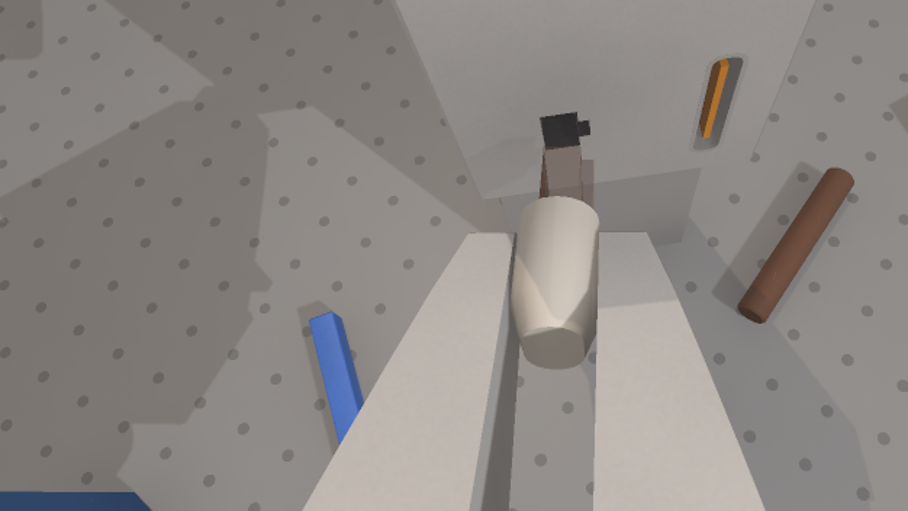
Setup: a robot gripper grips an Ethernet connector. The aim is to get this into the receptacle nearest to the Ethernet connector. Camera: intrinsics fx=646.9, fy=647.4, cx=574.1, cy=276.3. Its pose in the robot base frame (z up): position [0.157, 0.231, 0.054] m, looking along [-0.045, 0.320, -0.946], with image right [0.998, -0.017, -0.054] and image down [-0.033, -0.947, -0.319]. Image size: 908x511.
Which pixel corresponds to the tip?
[564, 169]
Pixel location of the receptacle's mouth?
[560, 131]
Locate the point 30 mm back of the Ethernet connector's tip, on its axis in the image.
[556, 303]
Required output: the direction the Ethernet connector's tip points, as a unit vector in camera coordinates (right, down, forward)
[0.03, -0.81, 0.59]
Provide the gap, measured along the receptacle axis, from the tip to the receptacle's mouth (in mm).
9.1 mm
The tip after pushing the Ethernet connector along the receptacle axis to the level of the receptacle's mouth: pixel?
[558, 126]
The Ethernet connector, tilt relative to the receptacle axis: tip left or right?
Right
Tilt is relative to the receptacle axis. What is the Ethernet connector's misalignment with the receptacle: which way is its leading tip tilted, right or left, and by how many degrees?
Right, 8.3 degrees
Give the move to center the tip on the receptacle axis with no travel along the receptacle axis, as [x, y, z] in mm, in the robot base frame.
[0.4, 0.0, -2.0]
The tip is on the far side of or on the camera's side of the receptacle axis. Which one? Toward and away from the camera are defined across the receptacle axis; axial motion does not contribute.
Camera's side
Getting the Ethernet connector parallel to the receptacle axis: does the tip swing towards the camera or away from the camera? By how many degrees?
Towards, 17.9°
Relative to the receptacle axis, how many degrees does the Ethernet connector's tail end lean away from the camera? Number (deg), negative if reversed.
-17.9
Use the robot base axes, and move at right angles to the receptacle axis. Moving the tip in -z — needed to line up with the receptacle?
Yes
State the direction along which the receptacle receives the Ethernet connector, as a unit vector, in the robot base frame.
[-0.12, 0.99, 0.00]
